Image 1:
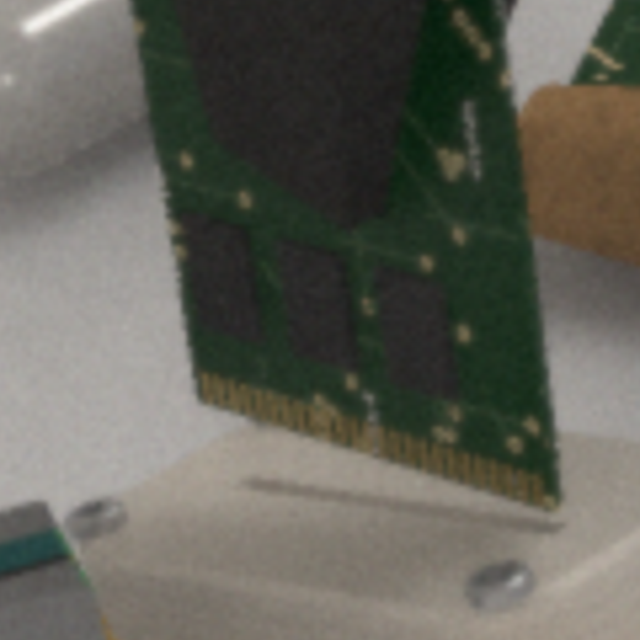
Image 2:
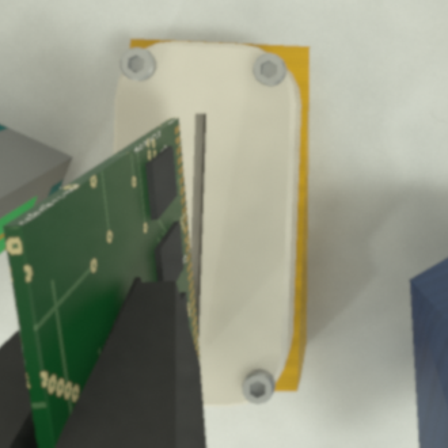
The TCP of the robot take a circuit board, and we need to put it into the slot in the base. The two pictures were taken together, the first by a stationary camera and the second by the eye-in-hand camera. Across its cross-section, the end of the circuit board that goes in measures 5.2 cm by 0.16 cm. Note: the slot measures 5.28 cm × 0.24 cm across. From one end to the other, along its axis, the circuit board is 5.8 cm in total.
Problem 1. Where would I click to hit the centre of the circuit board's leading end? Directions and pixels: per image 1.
(376, 455)
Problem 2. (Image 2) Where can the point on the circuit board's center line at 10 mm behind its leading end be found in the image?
(173, 265)
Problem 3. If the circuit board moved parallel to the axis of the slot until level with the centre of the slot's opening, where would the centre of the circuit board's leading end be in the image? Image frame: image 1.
(394, 506)
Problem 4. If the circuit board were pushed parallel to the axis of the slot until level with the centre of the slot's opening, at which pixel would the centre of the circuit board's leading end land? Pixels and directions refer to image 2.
(195, 237)
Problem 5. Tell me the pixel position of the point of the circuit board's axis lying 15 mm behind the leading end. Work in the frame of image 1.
(357, 320)
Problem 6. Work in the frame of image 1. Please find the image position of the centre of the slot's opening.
(395, 504)
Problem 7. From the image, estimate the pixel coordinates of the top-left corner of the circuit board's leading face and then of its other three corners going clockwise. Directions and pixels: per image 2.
(171, 120), (179, 120), (200, 356), (192, 356)
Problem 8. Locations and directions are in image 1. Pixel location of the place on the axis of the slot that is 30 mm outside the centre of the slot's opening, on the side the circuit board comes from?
(301, 238)
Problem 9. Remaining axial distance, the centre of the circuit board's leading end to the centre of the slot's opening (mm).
5.9 mm
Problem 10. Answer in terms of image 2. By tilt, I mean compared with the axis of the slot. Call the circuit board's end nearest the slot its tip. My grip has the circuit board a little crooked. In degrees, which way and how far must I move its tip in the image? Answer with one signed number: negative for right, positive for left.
-5°
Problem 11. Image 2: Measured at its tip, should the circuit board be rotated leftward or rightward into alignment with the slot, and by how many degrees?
Rightward, 5°
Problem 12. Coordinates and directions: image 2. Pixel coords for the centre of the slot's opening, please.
(196, 236)
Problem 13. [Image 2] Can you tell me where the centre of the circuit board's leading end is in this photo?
(186, 243)
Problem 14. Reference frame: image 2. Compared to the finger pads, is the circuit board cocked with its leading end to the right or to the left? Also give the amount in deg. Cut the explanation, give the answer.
5° left
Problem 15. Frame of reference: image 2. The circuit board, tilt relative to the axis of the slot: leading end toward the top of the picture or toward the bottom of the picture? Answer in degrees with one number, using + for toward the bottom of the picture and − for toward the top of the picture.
-10
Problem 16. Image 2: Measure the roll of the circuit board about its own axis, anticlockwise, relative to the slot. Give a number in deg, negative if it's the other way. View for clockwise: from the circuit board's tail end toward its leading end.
+4
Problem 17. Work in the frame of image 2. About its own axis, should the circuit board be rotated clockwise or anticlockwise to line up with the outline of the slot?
Clockwise
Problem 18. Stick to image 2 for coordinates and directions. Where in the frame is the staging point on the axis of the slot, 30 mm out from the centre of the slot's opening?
(137, 277)
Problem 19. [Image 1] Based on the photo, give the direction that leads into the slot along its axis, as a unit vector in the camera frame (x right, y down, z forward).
[0.24, 0.82, 0.51]
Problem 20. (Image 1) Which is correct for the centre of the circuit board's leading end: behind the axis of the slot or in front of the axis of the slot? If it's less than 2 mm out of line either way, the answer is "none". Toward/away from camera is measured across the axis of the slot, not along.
none
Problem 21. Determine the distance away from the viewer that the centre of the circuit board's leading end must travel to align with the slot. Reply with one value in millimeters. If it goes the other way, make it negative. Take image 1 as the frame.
+0.3
